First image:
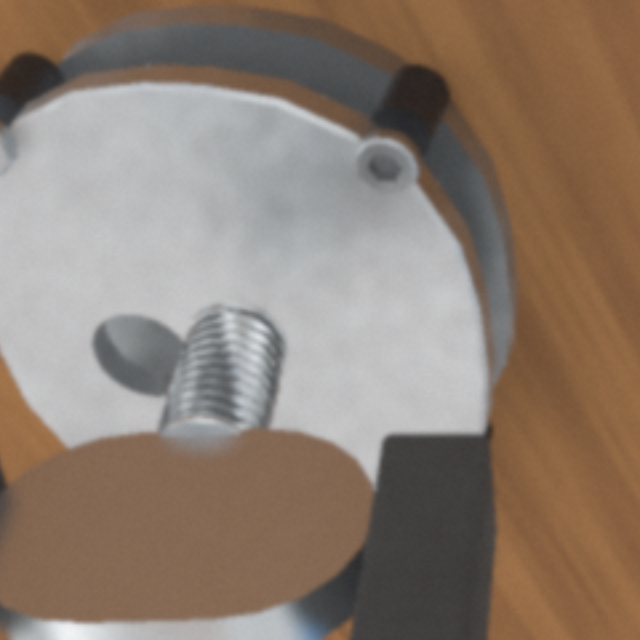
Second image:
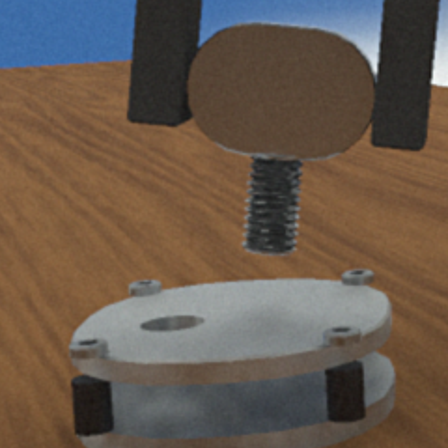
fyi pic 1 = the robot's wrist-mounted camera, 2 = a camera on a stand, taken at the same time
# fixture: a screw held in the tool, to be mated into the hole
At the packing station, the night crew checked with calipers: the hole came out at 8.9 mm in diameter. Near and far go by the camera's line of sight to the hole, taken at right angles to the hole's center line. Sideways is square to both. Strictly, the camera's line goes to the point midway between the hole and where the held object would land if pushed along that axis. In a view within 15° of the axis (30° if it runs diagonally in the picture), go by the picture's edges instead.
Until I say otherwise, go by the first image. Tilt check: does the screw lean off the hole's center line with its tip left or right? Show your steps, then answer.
Tip at (239,339)
30 mm back along its center line: (164,615)
If it were straight, that would be at (100,611)
The difference has a component of 57.2 px right
At about 15.44 px/mm, that's 57.2 / 15.44 = 3.7 mm
Its back end leans asin(3.7 / 30) = 7° that way, so its tip points left
So: left

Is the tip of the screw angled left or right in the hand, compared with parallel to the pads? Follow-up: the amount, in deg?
0°

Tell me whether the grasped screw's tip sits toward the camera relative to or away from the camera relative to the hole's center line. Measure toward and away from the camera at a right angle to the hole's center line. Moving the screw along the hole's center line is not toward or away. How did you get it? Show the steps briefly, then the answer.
The first image: tip at (239,339), hole at (143,356)
The second image: tip at (269,249), hole at (172,323)
Let g be the gap along the axis, d the offset away from the first image's camera, and s the offset to the right in the first image
s ≈ 6.1 mm
In the first image it looks -4.7 mm out along the axis: 0.7 g + 0.72 d - 0.02 s = -4.7
In the second image it looks 9.2 mm out along the axis: 0.97 g - 0.16 d - 0.16 s = 9.2
Solving: g = 8.1 mm, d = -14.3 mm
So: toward

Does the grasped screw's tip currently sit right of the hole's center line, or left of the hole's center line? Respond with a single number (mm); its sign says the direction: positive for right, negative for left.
6.1
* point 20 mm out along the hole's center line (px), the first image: (54,512)
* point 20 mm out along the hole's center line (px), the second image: (163,181)
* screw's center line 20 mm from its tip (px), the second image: (281,113)
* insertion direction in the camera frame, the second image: [0.04, 1.00, 0.08]
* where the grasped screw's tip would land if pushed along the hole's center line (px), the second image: (272,304)
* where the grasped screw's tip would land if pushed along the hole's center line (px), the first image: (269,280)

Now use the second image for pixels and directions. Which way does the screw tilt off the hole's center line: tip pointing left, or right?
left

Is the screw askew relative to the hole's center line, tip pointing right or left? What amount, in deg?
8° left
